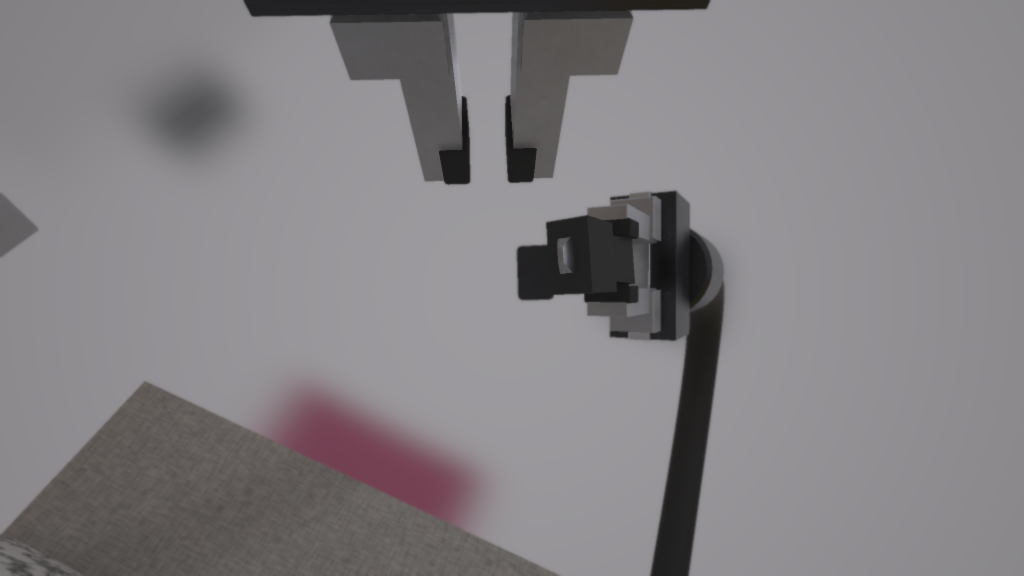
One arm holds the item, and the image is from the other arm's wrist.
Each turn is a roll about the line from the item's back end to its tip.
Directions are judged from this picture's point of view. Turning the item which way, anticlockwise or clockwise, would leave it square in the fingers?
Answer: Clockwise
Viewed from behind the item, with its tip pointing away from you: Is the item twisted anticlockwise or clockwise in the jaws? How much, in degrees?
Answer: Clockwise, 4°
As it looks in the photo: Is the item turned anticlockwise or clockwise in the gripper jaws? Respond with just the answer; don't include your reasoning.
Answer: Anticlockwise
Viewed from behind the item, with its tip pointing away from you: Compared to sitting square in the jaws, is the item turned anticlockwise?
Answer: No
